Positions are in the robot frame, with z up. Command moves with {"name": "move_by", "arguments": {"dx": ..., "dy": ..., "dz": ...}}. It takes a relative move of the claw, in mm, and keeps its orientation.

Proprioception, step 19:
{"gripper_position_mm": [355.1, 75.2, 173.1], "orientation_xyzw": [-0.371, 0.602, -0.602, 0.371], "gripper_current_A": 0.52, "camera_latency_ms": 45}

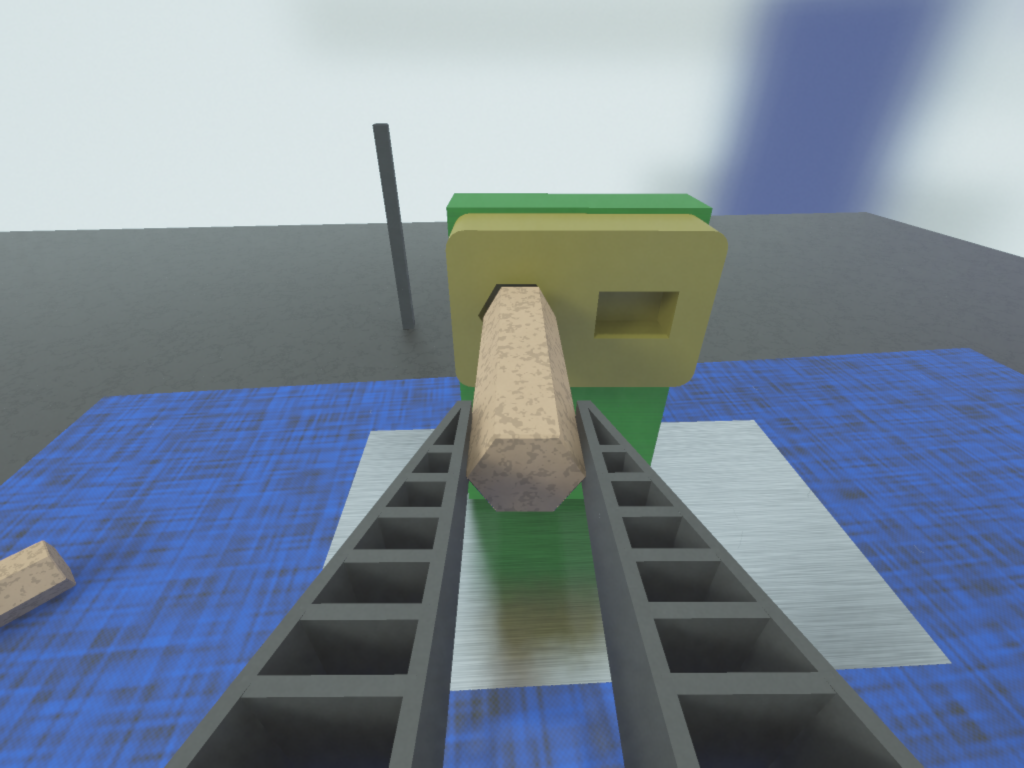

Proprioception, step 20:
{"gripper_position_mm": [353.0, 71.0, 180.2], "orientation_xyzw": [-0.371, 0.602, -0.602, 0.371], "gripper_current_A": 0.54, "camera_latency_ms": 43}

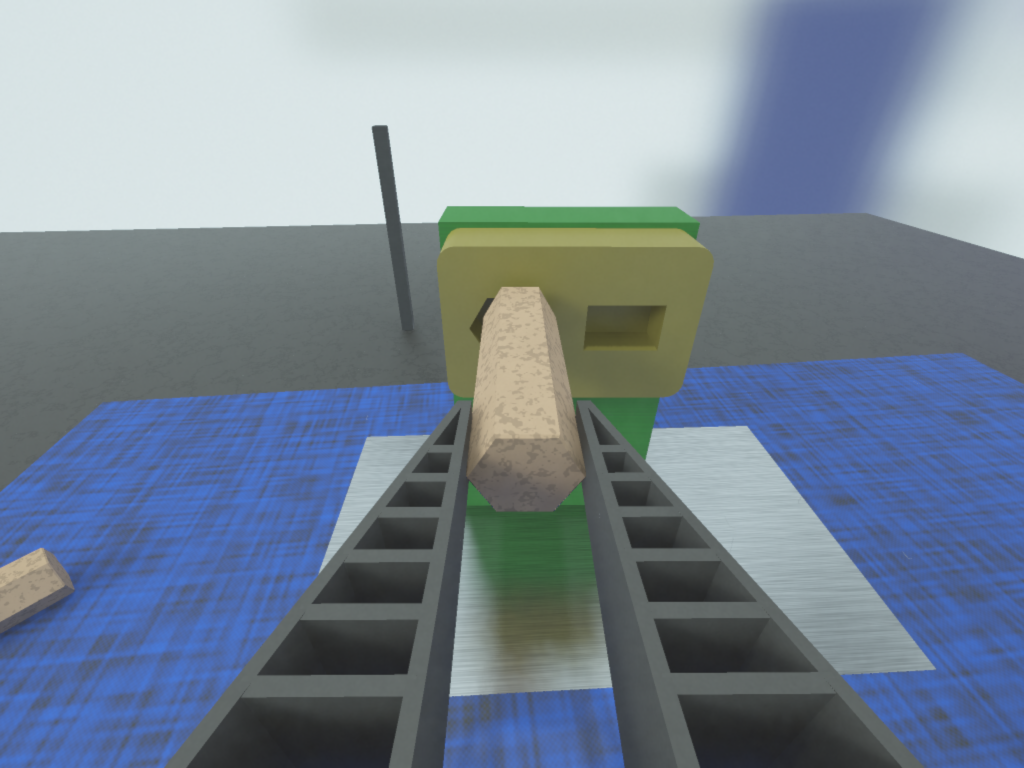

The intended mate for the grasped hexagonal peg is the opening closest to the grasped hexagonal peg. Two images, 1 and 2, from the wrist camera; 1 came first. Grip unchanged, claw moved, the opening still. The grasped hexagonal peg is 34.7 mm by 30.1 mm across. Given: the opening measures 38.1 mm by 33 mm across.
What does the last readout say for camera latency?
43 ms
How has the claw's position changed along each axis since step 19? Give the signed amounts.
[-2.1, -4.2, 7.1]
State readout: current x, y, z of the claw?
[353.0, 71.0, 180.2]
